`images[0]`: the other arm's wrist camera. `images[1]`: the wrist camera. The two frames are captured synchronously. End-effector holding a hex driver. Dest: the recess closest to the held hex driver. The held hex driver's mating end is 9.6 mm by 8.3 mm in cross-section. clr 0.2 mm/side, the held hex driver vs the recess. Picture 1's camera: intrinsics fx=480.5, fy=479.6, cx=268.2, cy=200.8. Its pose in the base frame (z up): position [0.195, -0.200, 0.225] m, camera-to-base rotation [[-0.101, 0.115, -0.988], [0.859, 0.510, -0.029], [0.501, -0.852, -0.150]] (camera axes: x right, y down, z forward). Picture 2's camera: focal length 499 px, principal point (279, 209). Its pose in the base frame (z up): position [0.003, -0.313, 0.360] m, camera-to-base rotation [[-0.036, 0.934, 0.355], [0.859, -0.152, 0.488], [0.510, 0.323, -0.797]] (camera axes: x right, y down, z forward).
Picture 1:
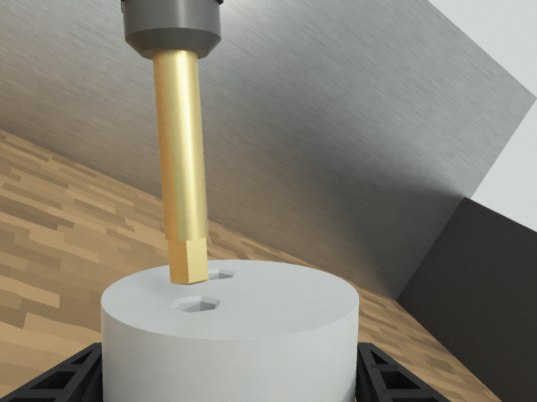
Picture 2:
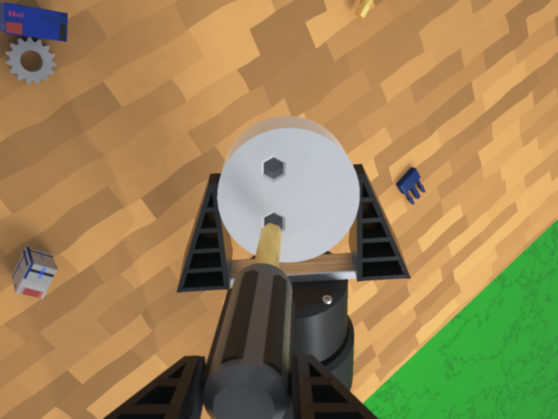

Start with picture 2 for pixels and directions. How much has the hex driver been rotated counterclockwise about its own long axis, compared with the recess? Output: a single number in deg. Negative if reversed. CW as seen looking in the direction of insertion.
12
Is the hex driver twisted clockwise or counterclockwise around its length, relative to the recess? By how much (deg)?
Counterclockwise, 12°
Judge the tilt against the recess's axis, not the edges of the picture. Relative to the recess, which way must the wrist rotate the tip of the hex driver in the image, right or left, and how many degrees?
Left, 4 degrees
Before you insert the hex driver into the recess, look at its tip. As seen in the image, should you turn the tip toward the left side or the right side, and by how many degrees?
The left side, 4 degrees
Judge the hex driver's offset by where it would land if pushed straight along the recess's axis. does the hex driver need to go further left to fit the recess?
no
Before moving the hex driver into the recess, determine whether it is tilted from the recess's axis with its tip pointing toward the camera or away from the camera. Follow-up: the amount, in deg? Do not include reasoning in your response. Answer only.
Away, 2°
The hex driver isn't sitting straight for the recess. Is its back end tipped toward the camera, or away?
Toward
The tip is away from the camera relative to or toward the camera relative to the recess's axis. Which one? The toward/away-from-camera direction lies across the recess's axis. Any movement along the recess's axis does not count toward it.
Away
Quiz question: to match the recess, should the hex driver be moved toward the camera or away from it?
Toward it
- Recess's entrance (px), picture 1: (195, 303)
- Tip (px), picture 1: (189, 280)
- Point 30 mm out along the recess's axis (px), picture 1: (195, 174)
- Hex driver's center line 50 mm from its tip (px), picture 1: (175, 56)
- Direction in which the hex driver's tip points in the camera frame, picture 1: [0.05, 0.99, 0.09]
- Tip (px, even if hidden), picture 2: (271, 232)
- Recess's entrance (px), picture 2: (273, 223)
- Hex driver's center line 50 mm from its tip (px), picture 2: (263, 285)
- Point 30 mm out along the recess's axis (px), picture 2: (274, 252)
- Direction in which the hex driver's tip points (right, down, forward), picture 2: [0.04, -0.33, 0.94]
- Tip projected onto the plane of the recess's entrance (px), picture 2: (271, 227)
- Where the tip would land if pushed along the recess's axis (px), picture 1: (190, 305)
